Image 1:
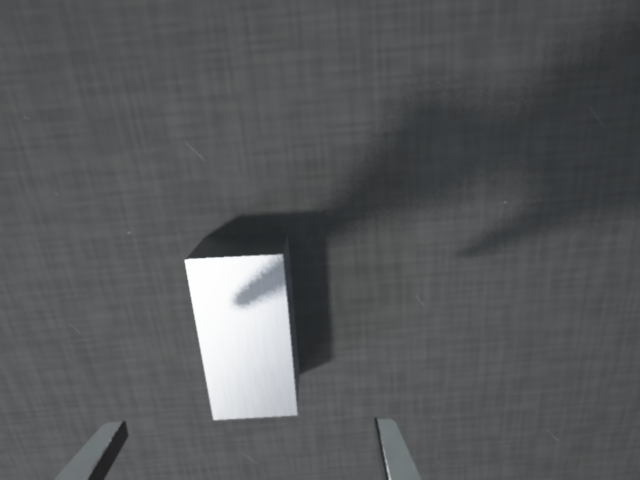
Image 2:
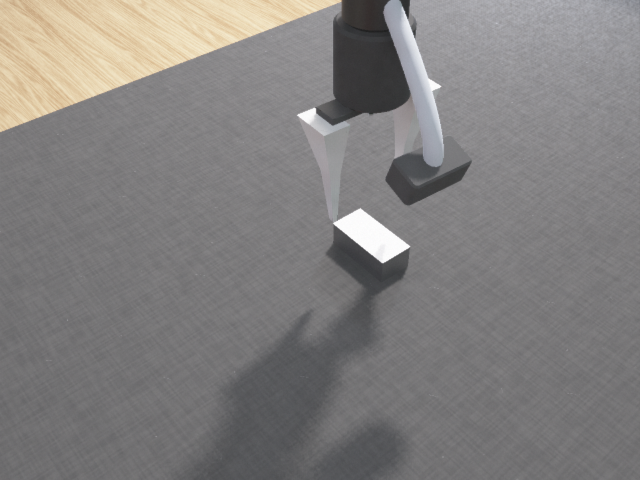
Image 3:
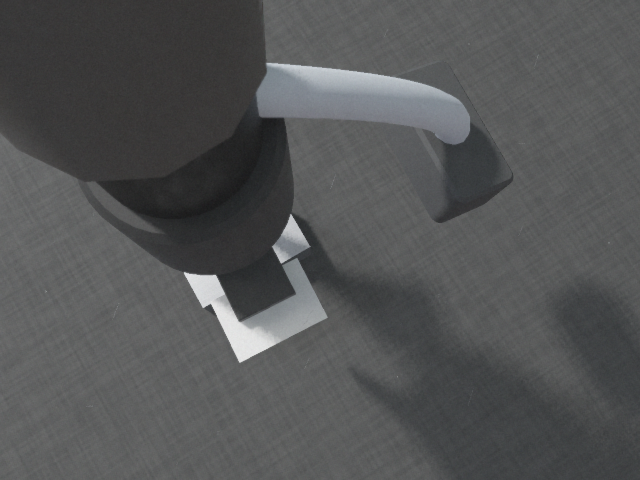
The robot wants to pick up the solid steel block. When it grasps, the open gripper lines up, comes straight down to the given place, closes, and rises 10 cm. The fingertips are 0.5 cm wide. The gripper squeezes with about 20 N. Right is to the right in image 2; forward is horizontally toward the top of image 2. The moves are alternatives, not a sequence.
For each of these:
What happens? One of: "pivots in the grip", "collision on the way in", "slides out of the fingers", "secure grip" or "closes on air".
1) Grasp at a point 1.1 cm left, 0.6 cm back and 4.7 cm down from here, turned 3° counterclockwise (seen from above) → collision on the way in
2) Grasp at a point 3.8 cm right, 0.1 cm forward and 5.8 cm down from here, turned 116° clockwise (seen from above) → slides out of the fingers
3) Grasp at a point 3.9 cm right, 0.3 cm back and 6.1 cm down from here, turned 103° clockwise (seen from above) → slides out of the fingers
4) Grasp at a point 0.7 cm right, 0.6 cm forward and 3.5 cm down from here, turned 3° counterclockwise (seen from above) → closes on air
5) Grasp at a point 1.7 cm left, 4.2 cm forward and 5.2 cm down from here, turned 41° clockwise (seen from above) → slides out of the fingers
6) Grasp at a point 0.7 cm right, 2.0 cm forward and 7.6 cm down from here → collision on the way in
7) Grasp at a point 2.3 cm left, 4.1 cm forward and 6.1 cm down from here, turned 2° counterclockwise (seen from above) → closes on air
